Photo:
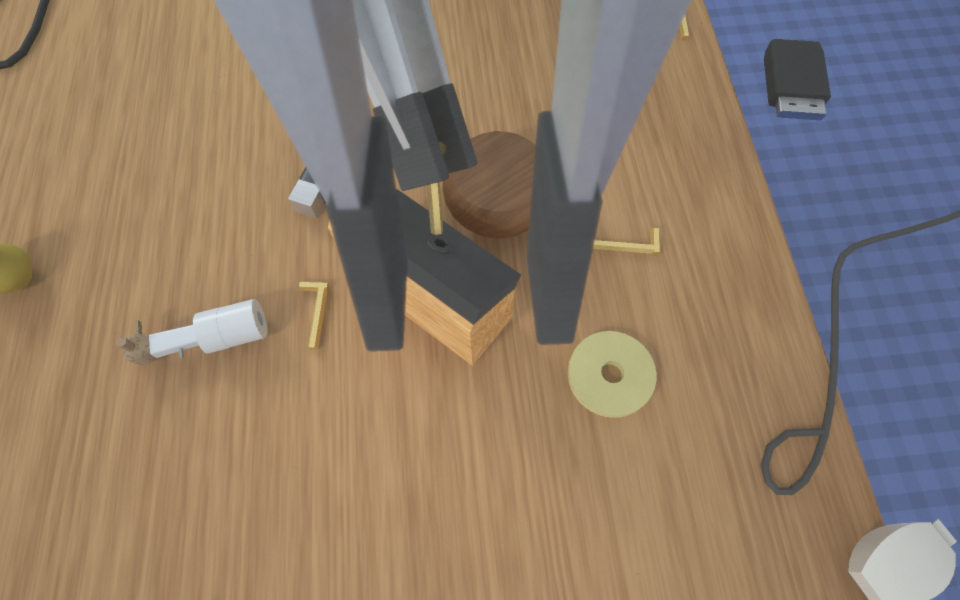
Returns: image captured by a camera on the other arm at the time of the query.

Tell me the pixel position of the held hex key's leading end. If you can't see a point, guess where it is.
[437, 232]
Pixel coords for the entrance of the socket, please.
[440, 242]
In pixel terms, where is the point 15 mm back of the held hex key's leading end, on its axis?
[434, 197]
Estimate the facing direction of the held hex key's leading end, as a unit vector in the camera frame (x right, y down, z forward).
[0.03, 0.81, 0.58]
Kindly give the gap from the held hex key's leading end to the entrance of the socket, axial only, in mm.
3.5
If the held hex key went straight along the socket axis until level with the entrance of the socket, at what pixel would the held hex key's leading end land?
[435, 239]
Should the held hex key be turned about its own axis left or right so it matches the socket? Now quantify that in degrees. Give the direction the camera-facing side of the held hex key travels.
Can't tell exactly from this view: probably between 37.0° left and 5.0° left. A closer look or another angle would help.
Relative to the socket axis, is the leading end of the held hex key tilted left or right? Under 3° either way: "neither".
right
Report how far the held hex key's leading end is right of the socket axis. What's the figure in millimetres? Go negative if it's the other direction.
-2.5
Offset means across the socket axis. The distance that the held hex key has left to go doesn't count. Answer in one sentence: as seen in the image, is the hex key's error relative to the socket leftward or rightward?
Its error is leftward.
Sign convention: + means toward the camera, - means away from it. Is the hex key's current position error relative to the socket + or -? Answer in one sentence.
The error is -.
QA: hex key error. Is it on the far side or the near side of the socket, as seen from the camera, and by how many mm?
Far side, 1.1 mm
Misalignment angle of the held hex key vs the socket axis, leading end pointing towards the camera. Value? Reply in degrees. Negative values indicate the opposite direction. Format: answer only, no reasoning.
5.6
